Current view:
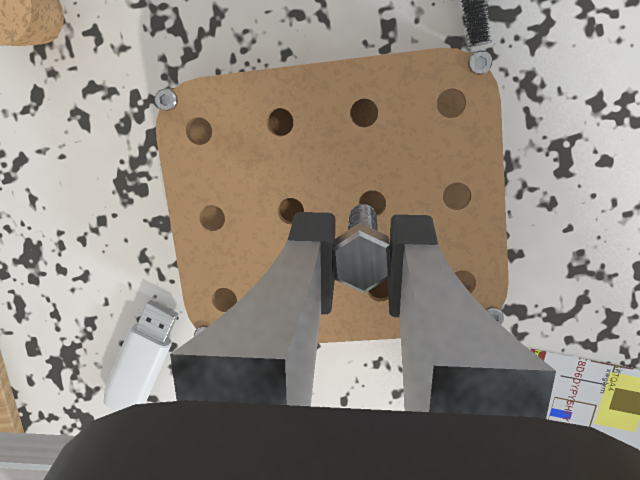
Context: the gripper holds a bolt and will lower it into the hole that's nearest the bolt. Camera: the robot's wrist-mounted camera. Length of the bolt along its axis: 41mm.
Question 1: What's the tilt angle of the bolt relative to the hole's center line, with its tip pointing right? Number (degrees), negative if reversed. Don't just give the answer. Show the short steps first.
Tip at (362, 217)
30 mm back along its center line: (362, 248)
If it were straight, that would be at (357, 242)
The difference has a component of 4.7 px right
At about 4.28 px/mm, that's 4.7 / 4.28 = 1.1 mm
Its back end leans asin(1.1 / 30) = 2° that way, so its tip points left
=> -2
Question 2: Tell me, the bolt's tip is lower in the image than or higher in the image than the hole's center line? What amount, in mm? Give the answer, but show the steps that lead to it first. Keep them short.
Tip at (362, 217), hole at (372, 203)
Gap along the axis ≈ 16.6 mm
Pushed straight in, it lands at (365, 207)
Its miss has a component of 3.5 px down in the image
Scale that way ≈ 3.2 px/mm
Offset = 3.5 / 3.2 = 1.1 mm
=> Lower, 1.1 mm
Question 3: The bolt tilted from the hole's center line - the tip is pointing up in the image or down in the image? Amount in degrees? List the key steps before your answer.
Tip at (362, 217)
30 mm back along its center line: (362, 248)
If it were straight, that would be at (357, 242)
The difference has a component of 6.3 px down in the image
At about 4.15 px/mm, that's 6.3 / 4.15 = 1.5 mm
Its back end leans asin(1.5 / 30) = 3° that way, so its tip points up in the image
=> Up, 3 deg
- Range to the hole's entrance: 18.5 cm
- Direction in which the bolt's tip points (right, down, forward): [0.08, -0.28, 0.96]
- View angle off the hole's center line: 10 deg
